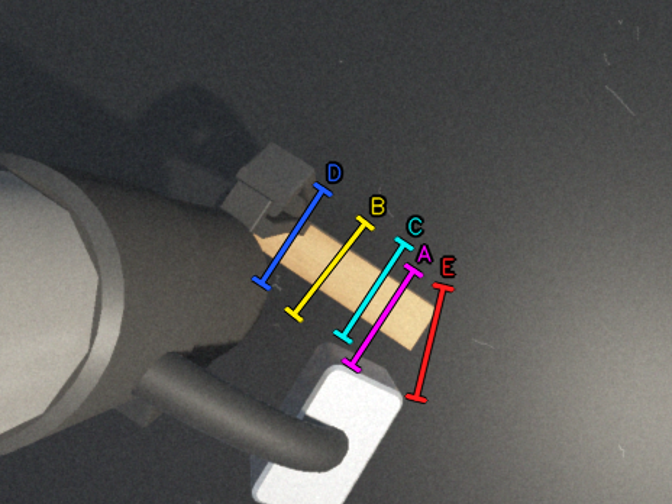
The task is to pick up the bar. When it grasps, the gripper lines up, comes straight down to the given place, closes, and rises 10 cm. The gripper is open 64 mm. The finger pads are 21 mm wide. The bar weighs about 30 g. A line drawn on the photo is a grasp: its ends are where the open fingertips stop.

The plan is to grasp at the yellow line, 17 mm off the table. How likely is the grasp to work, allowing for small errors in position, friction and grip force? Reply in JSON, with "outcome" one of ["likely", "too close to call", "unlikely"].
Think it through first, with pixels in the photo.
Open fingertips: (293, 314) and (365, 223)
Way in: clear.
Between the pads: nothing. They close 3 mm short of it.
Answer: {"outcome": "unlikely"}
